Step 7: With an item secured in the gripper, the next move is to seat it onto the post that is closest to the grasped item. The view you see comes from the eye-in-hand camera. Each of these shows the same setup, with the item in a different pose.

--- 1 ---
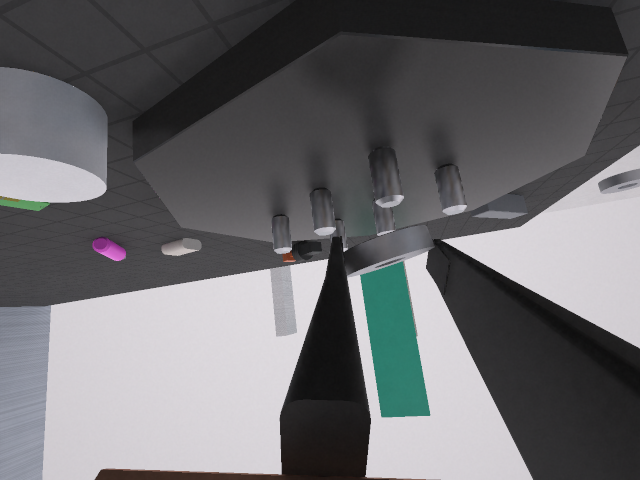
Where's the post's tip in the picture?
(390, 204)

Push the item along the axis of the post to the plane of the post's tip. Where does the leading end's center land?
(376, 206)

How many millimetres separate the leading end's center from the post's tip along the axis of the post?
16.0 mm

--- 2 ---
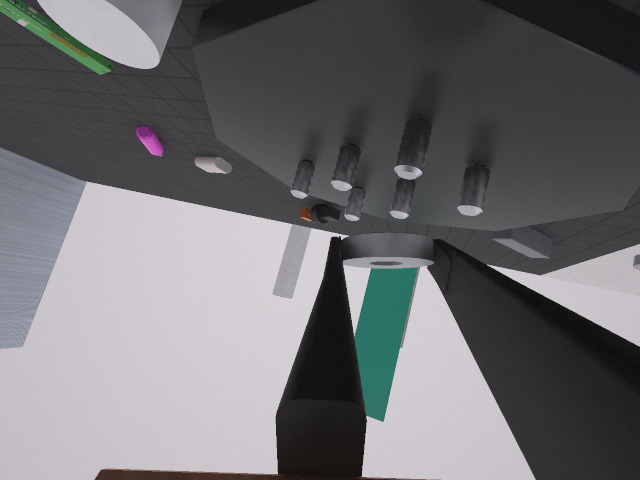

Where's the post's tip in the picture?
(406, 175)

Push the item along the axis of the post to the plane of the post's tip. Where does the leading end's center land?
(401, 174)

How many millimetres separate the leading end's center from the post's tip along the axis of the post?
31.4 mm

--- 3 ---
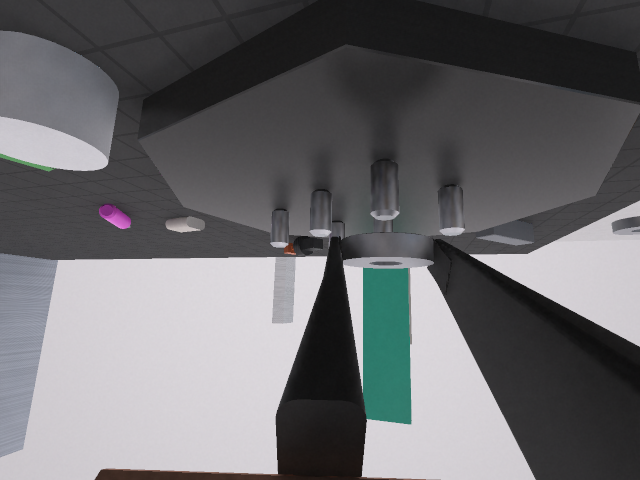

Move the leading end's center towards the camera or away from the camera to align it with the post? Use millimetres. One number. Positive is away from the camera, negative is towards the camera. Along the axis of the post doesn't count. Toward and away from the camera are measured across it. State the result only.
-0.3

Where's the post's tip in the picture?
(384, 217)

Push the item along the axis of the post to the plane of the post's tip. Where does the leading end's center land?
(385, 218)

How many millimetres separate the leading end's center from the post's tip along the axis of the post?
10.6 mm

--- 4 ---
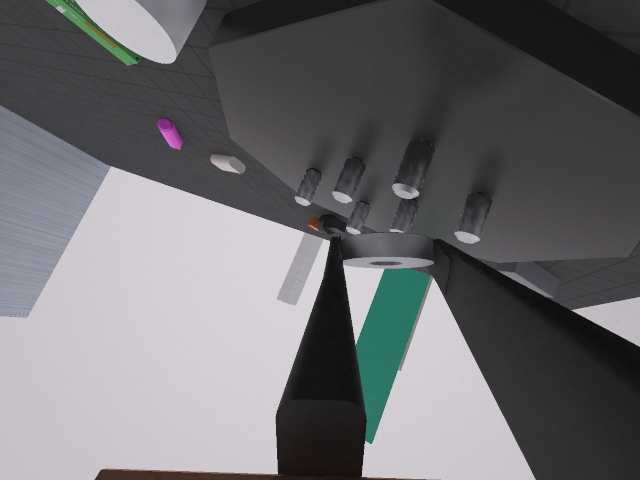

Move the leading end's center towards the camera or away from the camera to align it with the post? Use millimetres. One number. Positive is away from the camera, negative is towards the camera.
0.0

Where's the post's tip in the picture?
(403, 194)

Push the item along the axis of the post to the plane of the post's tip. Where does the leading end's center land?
(403, 194)

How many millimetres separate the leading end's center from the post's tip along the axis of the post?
23.0 mm

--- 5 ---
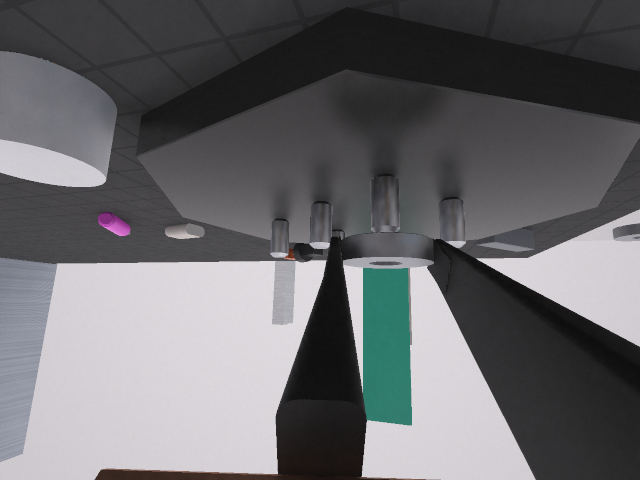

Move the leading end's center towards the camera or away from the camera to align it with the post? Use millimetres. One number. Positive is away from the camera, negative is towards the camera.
0.0

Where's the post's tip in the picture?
(385, 233)

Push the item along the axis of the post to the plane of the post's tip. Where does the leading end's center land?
(385, 233)

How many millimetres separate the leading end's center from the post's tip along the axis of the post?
3.7 mm

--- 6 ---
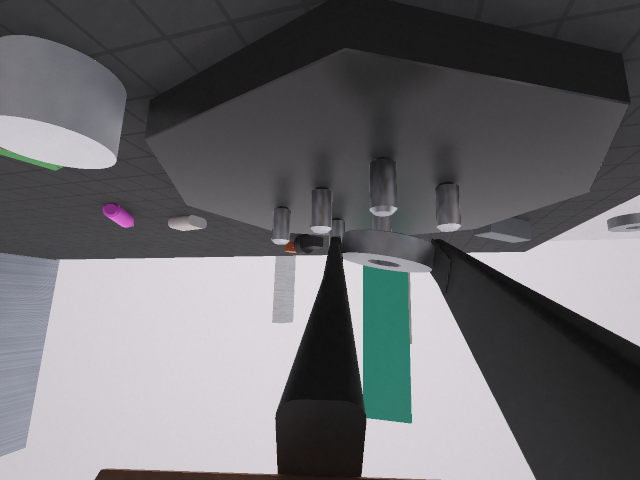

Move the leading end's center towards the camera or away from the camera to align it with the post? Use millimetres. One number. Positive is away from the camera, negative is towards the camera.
4.1

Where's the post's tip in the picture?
(383, 213)

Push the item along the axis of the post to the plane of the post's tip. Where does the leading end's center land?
(386, 211)

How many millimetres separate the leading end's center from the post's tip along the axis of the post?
13.7 mm

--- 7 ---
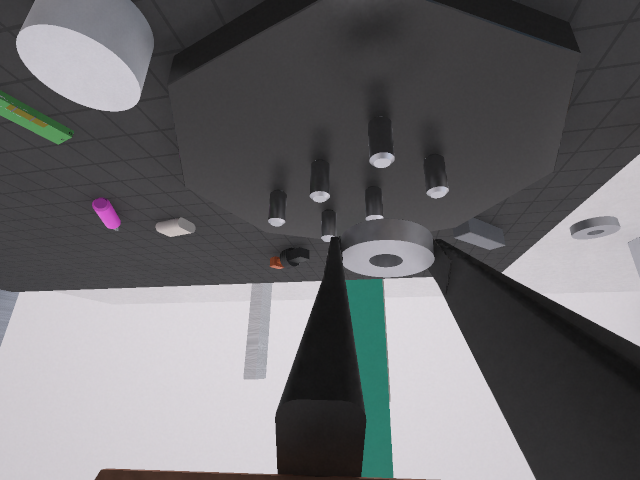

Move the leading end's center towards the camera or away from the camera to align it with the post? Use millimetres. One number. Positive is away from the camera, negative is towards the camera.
5.6

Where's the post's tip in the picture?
(382, 163)

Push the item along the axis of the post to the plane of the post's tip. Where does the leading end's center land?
(380, 156)

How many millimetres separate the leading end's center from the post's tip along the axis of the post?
43.6 mm
